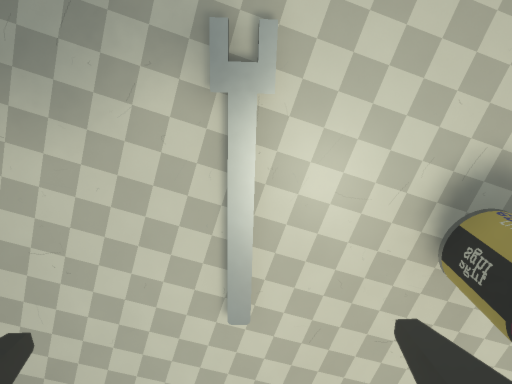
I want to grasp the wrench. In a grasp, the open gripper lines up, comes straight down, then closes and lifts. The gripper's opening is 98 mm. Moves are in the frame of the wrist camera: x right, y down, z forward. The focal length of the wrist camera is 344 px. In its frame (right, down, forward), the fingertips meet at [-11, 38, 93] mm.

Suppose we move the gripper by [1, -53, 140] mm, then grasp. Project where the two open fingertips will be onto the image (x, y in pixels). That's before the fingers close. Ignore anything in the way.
[168, 171] and [313, 167]

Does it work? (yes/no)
yes

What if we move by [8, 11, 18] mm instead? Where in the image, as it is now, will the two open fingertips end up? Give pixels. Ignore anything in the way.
[93, 348] and [397, 337]
